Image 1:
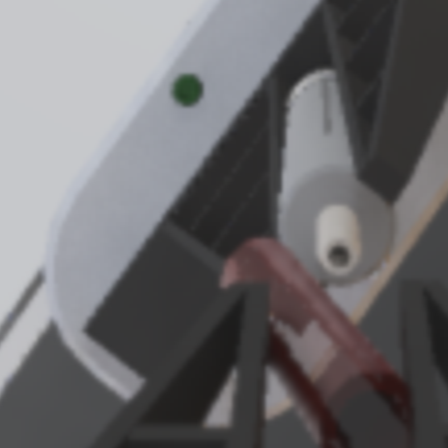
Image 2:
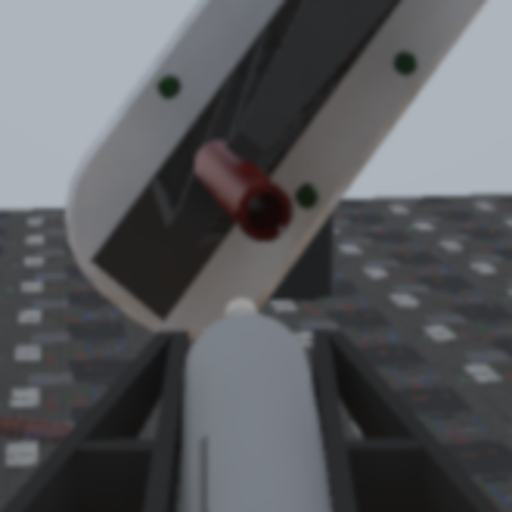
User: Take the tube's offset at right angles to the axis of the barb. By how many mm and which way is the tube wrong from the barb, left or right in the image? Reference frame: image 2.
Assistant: 3.9 mm right
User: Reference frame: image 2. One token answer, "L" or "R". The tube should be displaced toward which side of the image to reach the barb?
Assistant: L
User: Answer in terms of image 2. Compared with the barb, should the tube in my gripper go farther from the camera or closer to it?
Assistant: It should go farther from the camera.
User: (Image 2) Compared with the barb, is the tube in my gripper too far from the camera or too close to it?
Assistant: It's too close to the camera.
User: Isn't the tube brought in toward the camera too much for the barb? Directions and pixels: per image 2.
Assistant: Yes
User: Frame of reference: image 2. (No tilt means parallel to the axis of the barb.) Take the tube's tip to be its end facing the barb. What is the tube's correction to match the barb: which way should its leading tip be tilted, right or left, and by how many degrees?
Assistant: Left, 8 degrees
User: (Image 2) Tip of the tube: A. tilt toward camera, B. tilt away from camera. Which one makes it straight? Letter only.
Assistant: B
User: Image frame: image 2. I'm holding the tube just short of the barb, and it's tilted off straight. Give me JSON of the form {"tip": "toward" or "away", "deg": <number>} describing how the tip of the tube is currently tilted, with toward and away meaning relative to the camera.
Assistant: {"tip": "toward", "deg": 9}
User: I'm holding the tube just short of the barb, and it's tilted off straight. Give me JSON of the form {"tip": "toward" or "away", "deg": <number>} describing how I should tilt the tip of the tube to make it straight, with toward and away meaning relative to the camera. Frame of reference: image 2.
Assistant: {"tip": "away", "deg": 9}
